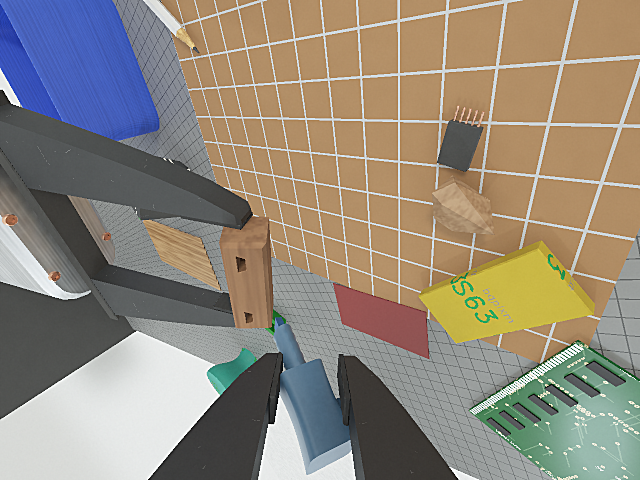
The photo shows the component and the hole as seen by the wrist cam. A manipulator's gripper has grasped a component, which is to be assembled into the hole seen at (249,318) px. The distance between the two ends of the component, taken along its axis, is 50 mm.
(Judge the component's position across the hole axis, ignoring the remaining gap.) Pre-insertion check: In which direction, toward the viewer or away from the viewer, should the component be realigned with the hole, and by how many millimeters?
Away from the viewer, 5 mm
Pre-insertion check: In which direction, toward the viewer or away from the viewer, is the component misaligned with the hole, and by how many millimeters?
Toward the viewer, 5 mm
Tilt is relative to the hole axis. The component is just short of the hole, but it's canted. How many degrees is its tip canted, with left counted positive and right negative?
+21°
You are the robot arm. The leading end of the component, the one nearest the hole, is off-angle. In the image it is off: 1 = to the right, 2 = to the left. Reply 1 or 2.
2
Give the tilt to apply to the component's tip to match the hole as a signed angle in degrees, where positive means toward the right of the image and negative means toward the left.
+21°
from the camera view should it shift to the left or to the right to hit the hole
to the left
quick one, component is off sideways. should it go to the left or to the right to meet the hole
to the left
